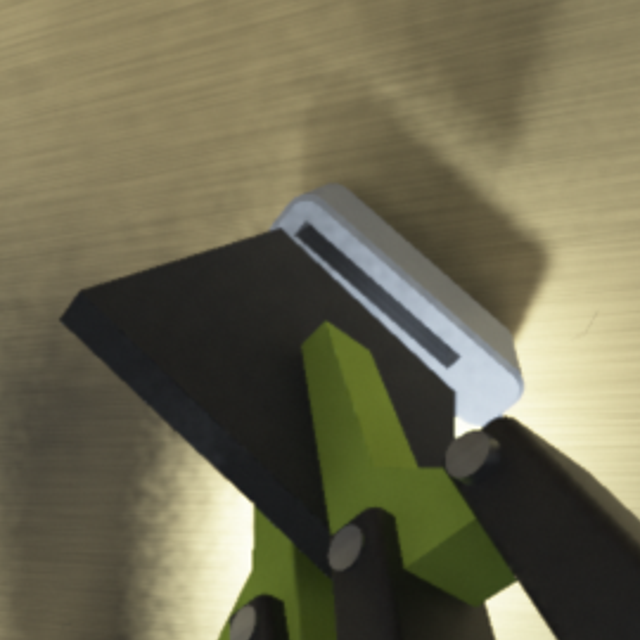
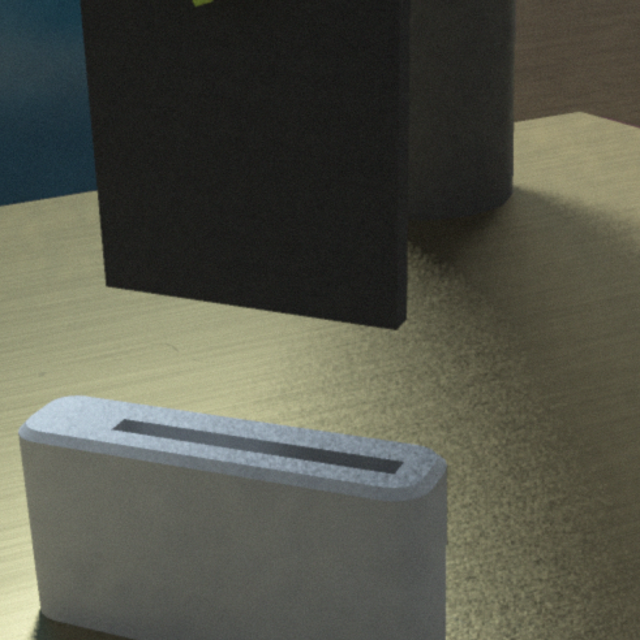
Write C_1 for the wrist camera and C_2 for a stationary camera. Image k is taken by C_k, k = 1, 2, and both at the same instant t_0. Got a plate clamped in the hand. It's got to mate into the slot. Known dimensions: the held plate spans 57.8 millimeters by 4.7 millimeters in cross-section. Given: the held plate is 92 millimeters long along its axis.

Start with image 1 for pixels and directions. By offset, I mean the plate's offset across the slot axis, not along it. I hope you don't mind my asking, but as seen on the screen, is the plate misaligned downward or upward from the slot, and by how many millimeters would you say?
Upward, 1.6 mm

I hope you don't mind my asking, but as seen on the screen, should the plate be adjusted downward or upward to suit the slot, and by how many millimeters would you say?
Downward, 1.6 mm

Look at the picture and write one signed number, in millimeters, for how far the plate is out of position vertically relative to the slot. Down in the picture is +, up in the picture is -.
-1.6 mm

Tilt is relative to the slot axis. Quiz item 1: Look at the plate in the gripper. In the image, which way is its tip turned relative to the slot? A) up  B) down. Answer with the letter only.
B

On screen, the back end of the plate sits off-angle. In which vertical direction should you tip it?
Down

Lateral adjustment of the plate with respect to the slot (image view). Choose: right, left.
Right

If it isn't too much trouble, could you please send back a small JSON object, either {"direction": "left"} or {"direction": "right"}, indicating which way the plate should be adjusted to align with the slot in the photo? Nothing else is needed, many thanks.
{"direction": "right"}
